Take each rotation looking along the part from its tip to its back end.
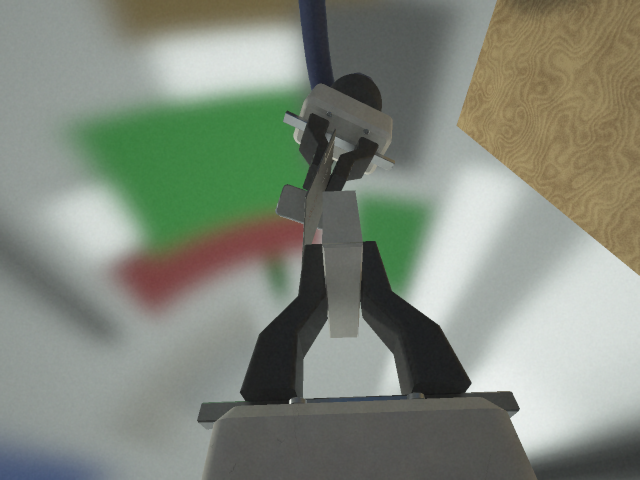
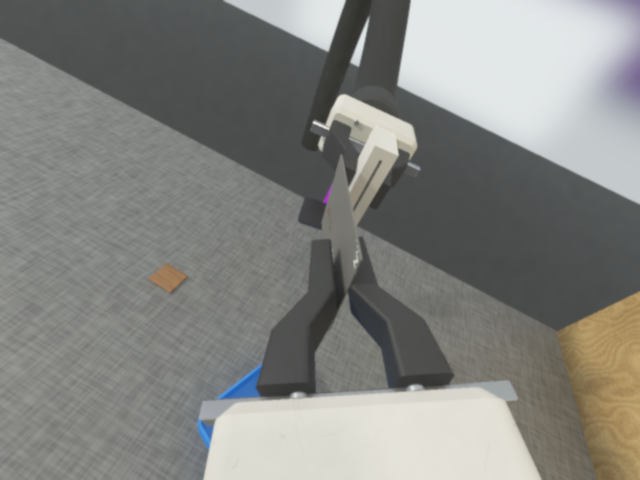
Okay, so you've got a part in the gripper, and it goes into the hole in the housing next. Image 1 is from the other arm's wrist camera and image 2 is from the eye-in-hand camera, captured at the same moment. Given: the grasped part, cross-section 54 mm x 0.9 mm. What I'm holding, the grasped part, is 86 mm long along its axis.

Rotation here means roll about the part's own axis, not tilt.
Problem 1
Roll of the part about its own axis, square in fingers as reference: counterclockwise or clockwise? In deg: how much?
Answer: counterclockwise, 16 degrees

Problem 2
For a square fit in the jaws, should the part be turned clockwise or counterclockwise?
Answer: clockwise

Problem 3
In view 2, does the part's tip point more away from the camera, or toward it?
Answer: away
